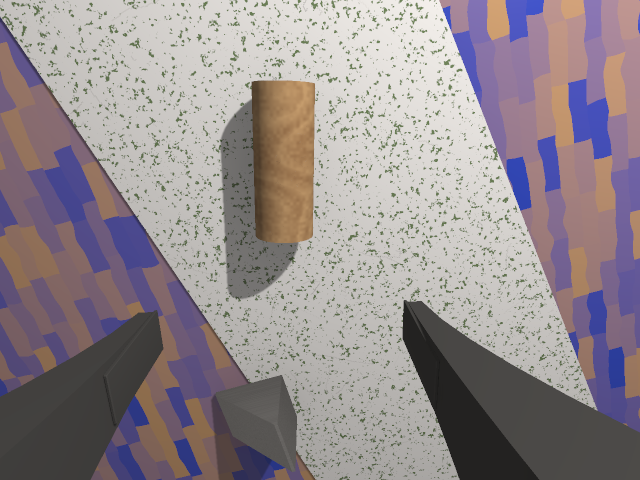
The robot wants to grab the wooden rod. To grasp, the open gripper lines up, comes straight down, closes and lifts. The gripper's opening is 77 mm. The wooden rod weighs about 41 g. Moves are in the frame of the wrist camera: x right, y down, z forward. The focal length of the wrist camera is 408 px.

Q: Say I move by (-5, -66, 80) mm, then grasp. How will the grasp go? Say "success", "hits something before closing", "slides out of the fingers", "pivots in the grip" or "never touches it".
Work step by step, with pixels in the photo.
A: Open fingertips: (210, 165) and (360, 160)
Their height above the table: 30 mm
Way in: clear.
The fingers overlap it by 3 mm from their tips.
They meet a corner or a slope.
That's too steep for friction to hold.
Answer: slides out of the fingers

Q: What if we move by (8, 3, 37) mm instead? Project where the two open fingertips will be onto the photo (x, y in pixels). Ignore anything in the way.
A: (214, 316) and (403, 308)

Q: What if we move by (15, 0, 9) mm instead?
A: (215, 324) and (441, 314)

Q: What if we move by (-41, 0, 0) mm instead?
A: (32, 329) and (276, 319)

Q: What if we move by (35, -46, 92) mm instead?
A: (291, 207) and (432, 202)
